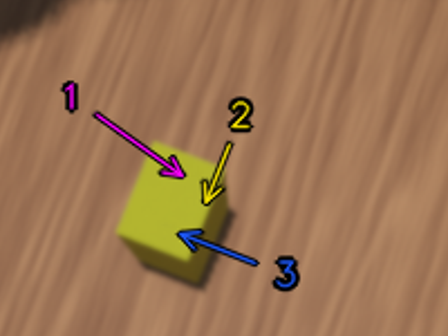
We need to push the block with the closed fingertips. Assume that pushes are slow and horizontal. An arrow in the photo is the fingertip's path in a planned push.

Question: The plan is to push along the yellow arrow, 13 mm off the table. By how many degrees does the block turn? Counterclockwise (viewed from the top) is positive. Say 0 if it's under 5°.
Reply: -26
